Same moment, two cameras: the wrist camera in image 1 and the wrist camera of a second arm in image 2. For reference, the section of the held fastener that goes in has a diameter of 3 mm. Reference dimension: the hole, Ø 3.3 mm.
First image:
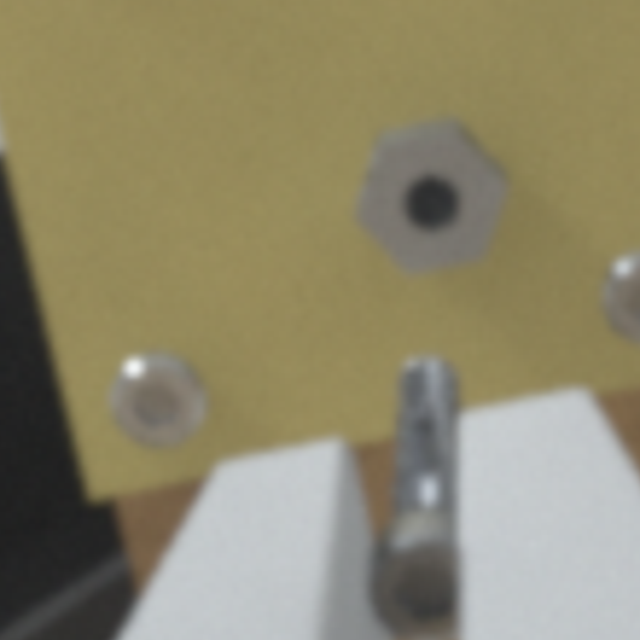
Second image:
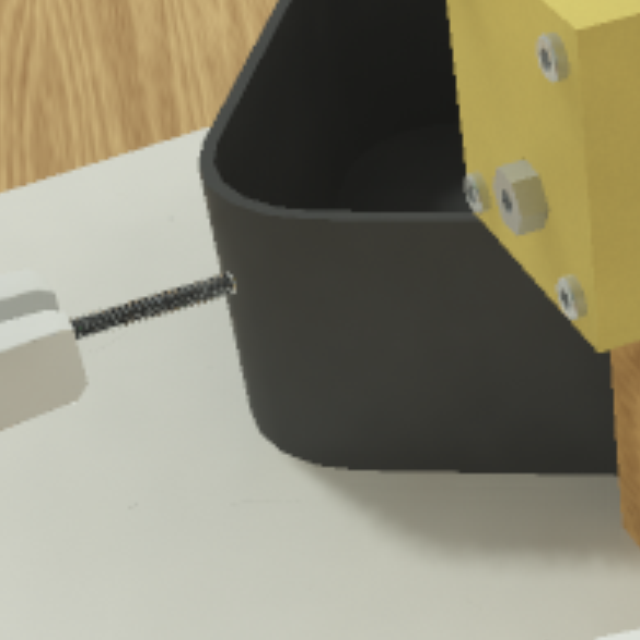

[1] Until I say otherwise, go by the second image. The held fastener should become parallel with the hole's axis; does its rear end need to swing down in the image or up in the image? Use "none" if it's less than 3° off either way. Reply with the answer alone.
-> none
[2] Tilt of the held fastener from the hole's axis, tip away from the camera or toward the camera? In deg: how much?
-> 0°
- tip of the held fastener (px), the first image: (429, 385)
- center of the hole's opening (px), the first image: (431, 203)
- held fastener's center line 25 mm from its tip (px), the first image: (428, 574)
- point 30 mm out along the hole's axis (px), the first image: (431, 351)
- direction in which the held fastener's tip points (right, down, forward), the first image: [-0.02, -0.21, 0.98]
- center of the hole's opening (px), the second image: (506, 202)
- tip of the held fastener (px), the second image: (233, 282)
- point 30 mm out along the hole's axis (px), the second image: (279, 269)
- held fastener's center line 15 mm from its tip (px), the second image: (110, 318)
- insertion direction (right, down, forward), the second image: [0.89, -0.31, 0.33]
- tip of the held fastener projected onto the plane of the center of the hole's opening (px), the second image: (506, 201)
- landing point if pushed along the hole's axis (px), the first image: (430, 202)
